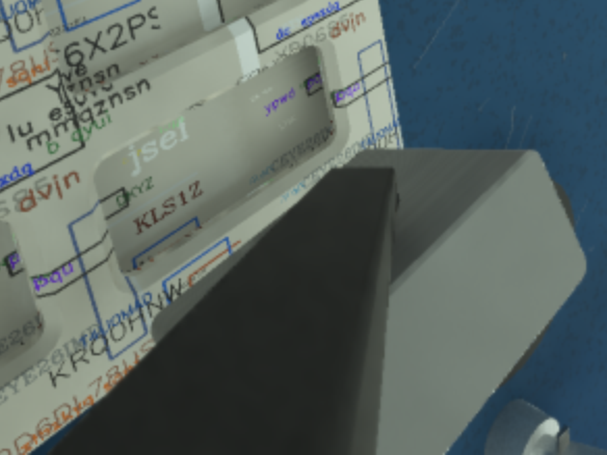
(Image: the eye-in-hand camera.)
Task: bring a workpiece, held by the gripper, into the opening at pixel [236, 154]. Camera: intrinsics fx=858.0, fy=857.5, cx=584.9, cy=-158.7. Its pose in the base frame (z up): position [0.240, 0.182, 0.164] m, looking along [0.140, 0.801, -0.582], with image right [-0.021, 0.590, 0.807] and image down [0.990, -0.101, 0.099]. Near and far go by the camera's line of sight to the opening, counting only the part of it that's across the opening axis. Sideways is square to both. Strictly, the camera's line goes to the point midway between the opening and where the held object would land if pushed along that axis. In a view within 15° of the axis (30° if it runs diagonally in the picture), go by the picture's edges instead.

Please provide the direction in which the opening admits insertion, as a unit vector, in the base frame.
[0.00, 0.00, -1.00]
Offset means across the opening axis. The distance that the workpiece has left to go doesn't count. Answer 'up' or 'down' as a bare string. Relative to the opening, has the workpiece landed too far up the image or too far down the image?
down
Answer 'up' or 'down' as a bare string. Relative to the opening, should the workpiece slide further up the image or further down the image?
up
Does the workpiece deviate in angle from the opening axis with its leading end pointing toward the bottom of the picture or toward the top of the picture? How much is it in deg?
Down, 10°
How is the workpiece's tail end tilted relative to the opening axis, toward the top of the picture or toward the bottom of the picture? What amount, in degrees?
Up, 10°
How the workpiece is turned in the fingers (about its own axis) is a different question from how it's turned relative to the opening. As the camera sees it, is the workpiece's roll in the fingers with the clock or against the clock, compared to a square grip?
against the clock
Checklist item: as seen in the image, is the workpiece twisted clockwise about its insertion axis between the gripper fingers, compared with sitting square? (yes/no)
No
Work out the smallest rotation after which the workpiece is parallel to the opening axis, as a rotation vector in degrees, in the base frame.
[-3, 19, 0]
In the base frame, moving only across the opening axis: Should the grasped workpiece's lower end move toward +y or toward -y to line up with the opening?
+y
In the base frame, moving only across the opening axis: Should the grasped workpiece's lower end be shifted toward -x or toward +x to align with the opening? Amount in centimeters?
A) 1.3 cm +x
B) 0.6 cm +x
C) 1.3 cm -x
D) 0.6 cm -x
C
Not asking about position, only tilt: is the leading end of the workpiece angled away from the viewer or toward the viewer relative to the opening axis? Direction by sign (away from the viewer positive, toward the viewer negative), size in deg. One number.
16
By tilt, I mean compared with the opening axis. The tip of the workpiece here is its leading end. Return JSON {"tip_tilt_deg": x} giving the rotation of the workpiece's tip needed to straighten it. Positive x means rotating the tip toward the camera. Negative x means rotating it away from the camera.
{"tip_tilt_deg": 16}
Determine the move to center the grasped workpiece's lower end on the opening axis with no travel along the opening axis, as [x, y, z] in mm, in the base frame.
[-13.4, 3.7, 0.0]
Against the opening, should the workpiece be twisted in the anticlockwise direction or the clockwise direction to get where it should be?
clockwise
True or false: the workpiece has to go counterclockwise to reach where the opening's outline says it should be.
False.
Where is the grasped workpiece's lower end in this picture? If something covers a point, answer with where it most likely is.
x=298, y=279
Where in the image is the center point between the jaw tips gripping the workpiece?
x=377, y=276
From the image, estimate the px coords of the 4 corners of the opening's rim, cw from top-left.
x=94, y=170, x=325, y=41, x=344, y=142, x=129, y=289
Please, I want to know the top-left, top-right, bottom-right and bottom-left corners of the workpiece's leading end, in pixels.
x=148, y=322, x=368, y=147, x=414, y=245, x=210, y=442
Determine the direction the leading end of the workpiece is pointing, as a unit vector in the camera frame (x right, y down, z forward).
[-0.74, 0.22, 0.64]
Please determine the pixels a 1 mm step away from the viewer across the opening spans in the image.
4.1
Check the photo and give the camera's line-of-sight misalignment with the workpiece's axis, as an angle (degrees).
31°
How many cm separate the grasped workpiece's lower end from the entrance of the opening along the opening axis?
2.4 cm
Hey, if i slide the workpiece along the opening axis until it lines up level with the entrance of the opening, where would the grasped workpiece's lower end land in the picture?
x=220, y=229
